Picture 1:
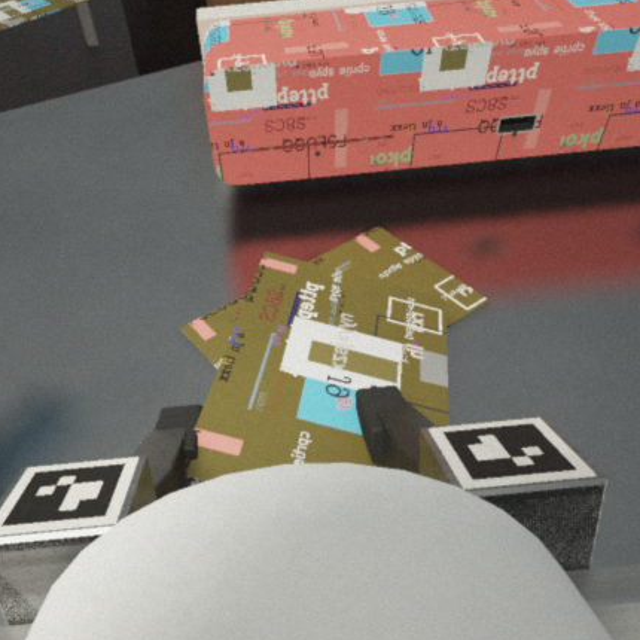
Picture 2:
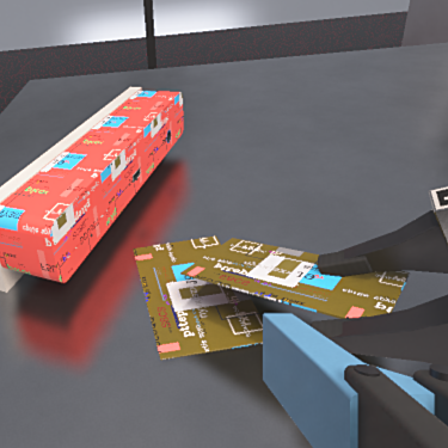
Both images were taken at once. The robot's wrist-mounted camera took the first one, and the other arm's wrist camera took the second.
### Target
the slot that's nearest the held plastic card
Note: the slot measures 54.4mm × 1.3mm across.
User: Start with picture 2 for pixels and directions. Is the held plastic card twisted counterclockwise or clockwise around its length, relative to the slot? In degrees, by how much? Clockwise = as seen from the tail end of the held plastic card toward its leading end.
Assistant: Clockwise, 13°

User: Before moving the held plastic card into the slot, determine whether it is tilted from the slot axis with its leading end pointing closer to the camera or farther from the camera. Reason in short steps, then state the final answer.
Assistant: If it were straight, the held plastic card would be seen about 78° from end-on
It's seen about 62° from end-on
Its tail end leans 78 - 62 = 16° closer to the camera, so its leading end points farther from the camera
So: Farther

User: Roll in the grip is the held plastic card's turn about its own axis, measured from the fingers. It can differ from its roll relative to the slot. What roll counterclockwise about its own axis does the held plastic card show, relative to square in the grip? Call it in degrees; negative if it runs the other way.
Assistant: -15

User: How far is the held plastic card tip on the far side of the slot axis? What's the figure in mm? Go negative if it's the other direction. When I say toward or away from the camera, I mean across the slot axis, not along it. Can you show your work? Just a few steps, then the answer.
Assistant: Picture 2: leading end at (208, 254), slot at (90, 230)
Picture 1: leading end at (354, 275), slot at (317, 143)
Let g be the gap along the axis, d the offset away from picture 2's camera, and s the offset downward in picture 2
s ≈ 1.1 mm
In picture 2 it looks 63.8 mm out along the axis: 0.89 g + 0.45 d = 63.8
In picture 1 it looks 2.1 mm across the axis (right is positive): 0.64 d - 0.77 s = 2.1
Solving: g = 69.4 mm, d = 4.6 mm
So: 4.6
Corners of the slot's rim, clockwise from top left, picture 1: (244, 149), (391, 134), (390, 138), (244, 152)
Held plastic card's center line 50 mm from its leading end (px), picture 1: (335, 387)
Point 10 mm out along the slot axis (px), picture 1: (320, 158)
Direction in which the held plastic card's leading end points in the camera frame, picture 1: [0.17, -0.70, 0.69]
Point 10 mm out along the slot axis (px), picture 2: (105, 233)
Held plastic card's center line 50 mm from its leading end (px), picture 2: (305, 277)
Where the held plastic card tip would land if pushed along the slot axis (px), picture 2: (93, 233)
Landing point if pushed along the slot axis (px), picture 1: (325, 153)
